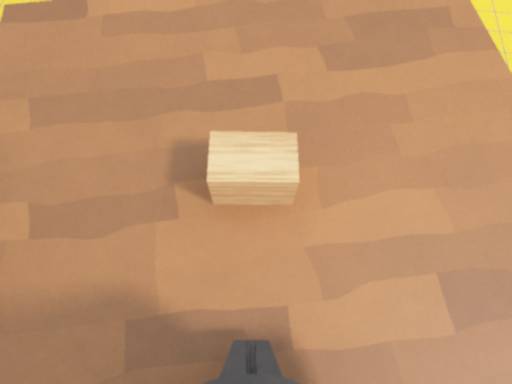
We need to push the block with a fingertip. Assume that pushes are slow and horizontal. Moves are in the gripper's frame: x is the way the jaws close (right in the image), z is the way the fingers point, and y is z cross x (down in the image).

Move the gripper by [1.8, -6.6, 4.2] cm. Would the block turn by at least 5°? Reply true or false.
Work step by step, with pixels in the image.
The push goes from [251, 348] to [286, 180].
In the image, it goes mostly up.
The center of mass is at [253, 170].
The push's line passes right of the center of mass.
Pushing up, right of the center of mass, turns it counterclockwise.
Answer: true
